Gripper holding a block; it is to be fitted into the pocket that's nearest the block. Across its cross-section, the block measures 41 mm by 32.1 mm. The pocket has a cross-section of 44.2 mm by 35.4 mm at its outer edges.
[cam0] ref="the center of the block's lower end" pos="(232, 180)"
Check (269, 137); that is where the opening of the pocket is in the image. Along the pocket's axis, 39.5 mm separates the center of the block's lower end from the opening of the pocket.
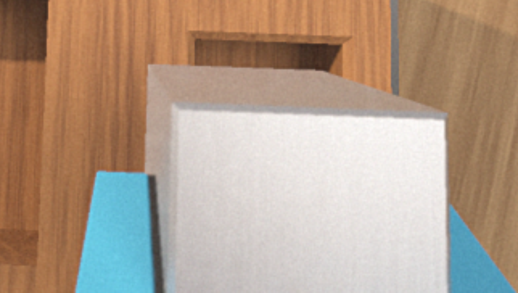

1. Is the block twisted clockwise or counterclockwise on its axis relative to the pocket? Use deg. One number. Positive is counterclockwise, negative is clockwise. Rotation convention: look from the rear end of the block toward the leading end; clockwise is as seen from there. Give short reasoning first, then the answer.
Across its leading end, its midline runs from (148, 177) to (315, 183)
Matched to the pocket, that would run from (148, 177) to (315, 183)
So it's rolled about 0°
Answer: 0
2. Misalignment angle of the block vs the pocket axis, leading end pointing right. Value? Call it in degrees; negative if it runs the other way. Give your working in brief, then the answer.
Leading end at (232, 180)
50 mm back along its center line: (299, 278)
If it were straight, that would be at (299, 276)
The difference has a component of 0.2 px right
At about 8.41 px/mm, that's 0.2 / 8.41 = 0.0 mm
Its rear end leans asin(0.0 / 50) = 0° that way
Answer: 0
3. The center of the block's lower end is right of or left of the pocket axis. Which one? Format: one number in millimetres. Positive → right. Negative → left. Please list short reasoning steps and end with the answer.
Leading end at (232, 180), pocket at (269, 137)
Gap along the axis ≈ 39.5 mm
Pushed straight in, it lands at (205, 141)
Its miss has a component of 64.7 px left
Scale that way ≈ 4.28 px/mm
Offset = 64.7 / 4.28 = 15.1 mm
Answer: -15.1
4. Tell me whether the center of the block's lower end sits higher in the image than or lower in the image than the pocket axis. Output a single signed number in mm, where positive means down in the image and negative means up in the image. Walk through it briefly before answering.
Leading end at (232, 180), pocket at (269, 137)
Gap along the axis ≈ 39.5 mm
Pushed straight in, it lands at (205, 141)
Its miss has a component of 4.3 px down in the image
Scale that way ≈ 4.39 px/mm
Offset = 4.3 / 4.39 = 1.0 mm
Answer: 1.0
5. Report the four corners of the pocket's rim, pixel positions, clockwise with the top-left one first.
(196, 39), (345, 44), (345, 239), (192, 232)
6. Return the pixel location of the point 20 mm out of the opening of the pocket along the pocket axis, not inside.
(289, 154)
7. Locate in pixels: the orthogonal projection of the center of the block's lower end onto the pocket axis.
(314, 175)
